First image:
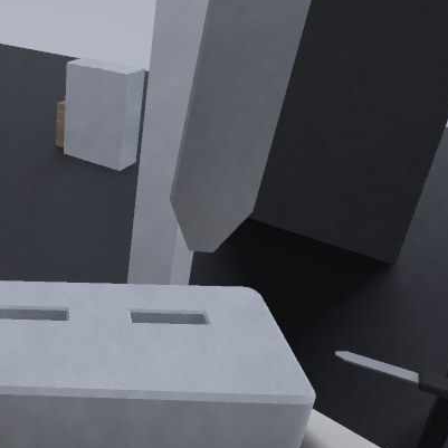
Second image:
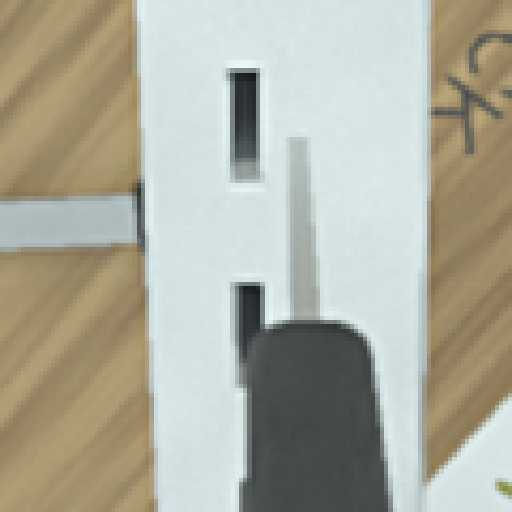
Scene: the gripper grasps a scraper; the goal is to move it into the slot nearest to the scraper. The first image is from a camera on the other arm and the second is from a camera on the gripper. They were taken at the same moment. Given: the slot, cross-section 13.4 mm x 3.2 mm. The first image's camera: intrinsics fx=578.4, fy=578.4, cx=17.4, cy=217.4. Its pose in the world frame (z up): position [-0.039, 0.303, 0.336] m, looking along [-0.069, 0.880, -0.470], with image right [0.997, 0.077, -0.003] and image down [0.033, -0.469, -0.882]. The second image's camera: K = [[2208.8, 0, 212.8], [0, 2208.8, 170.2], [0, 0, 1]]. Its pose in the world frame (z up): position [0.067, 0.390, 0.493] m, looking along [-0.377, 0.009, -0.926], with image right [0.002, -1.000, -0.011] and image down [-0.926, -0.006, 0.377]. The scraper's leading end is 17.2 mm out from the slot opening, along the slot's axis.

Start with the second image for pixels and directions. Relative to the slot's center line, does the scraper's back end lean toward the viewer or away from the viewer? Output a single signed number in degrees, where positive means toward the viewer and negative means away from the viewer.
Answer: 3

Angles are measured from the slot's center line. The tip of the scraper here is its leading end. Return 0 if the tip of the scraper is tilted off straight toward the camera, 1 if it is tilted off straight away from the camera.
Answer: 1

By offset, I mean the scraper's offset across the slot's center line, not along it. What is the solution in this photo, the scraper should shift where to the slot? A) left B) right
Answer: A

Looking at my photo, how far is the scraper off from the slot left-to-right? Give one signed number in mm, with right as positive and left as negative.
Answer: +5.3 mm

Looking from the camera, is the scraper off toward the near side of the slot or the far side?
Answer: Near side

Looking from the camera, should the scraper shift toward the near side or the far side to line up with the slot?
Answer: Far side
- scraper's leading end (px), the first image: (200, 249)
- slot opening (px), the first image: (168, 316)
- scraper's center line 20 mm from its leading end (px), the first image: (228, 130)
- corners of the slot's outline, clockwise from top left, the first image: (129, 310), (203, 312), (208, 323), (132, 321)
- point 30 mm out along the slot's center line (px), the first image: (190, 162)
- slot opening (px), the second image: (245, 128)
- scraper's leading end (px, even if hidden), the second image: (296, 170)
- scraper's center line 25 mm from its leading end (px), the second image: (301, 260)
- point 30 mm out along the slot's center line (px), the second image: (242, 242)
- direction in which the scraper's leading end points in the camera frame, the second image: [0.02, -0.32, 0.95]
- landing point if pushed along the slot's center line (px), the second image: (294, 110)
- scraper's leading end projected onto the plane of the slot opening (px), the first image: (186, 335)

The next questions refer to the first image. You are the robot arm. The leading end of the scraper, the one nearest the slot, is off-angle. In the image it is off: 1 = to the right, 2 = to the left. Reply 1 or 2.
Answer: 2
